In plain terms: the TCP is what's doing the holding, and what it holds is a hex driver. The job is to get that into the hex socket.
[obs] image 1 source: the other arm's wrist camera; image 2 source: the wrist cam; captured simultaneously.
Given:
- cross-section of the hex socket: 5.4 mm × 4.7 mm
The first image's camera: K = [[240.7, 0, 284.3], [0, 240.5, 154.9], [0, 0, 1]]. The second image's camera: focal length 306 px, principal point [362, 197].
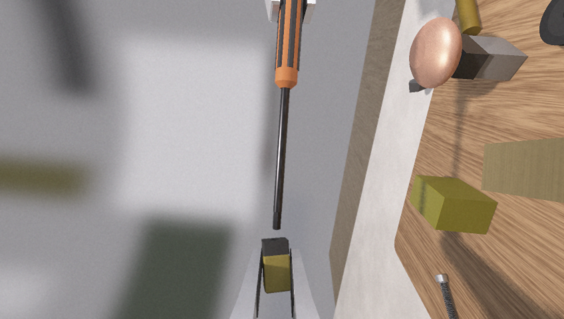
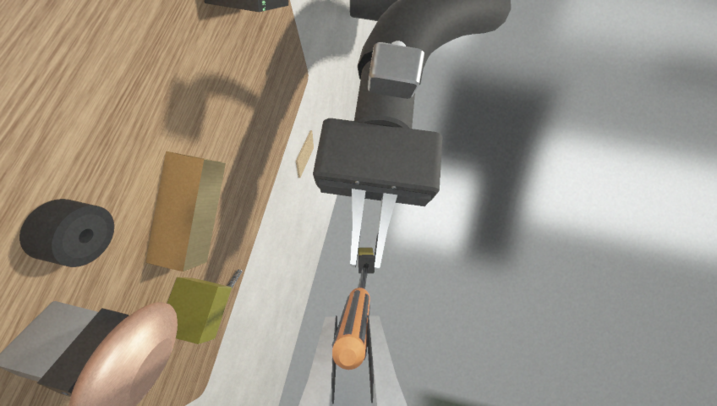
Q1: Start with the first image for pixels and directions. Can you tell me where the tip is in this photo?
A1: [276, 228]
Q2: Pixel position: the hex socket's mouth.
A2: [274, 239]
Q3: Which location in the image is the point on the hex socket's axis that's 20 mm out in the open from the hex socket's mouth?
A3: [272, 203]
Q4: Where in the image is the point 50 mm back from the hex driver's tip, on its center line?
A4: [282, 140]
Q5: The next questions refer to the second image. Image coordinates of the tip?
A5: [365, 267]
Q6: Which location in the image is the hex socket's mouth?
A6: [366, 265]
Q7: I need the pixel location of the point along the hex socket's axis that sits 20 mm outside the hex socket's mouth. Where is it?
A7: [367, 276]
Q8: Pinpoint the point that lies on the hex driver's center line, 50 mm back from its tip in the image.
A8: [362, 283]
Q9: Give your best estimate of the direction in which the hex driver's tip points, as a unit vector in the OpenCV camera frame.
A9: [0.05, 0.01, 1.00]
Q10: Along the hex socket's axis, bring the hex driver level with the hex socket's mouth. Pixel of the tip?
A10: [365, 264]
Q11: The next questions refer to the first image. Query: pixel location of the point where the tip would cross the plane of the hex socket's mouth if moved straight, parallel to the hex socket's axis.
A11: [276, 239]
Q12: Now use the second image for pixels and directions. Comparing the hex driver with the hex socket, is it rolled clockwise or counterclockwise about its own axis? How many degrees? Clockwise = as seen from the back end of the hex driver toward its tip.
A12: Hard to tell from this view: probably between 6.0 deg clockwise and 38.0 deg counterclockwise. I'd look again from closer, or from another side.
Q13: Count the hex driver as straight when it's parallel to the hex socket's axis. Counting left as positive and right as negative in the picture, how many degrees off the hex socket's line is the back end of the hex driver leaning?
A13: 3.6°
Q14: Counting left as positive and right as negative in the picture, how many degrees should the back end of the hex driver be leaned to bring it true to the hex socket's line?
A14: -3.6°
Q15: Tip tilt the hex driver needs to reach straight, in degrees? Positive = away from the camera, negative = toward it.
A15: -13.7°
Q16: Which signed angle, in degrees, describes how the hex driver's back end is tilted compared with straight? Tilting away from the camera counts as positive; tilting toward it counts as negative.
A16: -13.7°
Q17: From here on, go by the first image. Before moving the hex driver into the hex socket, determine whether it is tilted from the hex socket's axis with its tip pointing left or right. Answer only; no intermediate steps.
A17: Left
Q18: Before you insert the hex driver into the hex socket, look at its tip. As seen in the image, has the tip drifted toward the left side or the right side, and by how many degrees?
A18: The left side, 6.5 degrees
